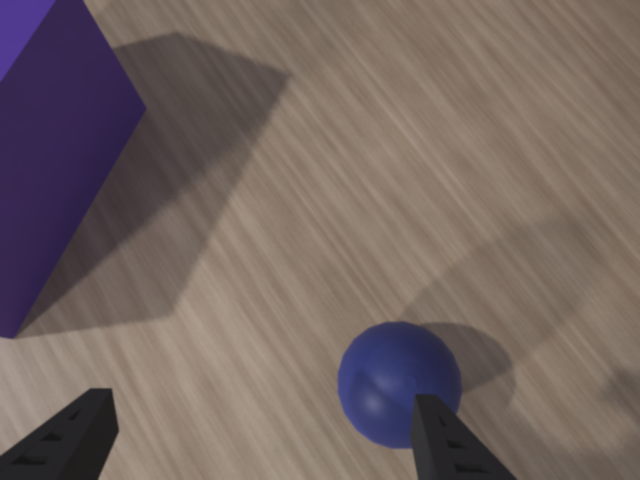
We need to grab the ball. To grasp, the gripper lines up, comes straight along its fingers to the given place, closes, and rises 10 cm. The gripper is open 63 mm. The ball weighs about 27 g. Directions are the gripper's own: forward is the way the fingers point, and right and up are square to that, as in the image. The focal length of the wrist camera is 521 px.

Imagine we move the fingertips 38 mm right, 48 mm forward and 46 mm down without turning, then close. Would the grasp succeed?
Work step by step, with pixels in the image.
Open fingertips: (301, 416) and (490, 420)
Their height above the table: 34 mm
Way in: clear.
The fingers overlap it by 6 mm from their tips.
They meet a corner or a slope.
That's too steep for friction to hold.
Answer: No
